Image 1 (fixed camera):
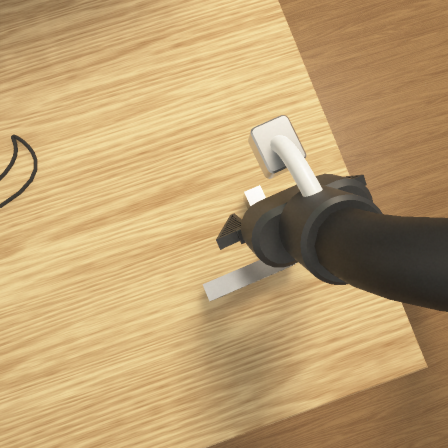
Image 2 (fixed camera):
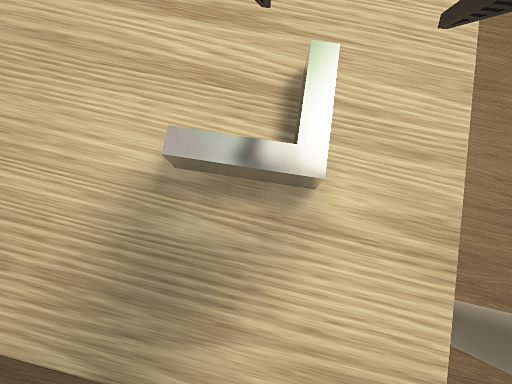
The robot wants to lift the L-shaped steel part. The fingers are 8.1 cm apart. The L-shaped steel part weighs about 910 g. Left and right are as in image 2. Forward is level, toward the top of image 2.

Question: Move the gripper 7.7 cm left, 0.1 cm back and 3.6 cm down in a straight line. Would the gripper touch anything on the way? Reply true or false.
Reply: false
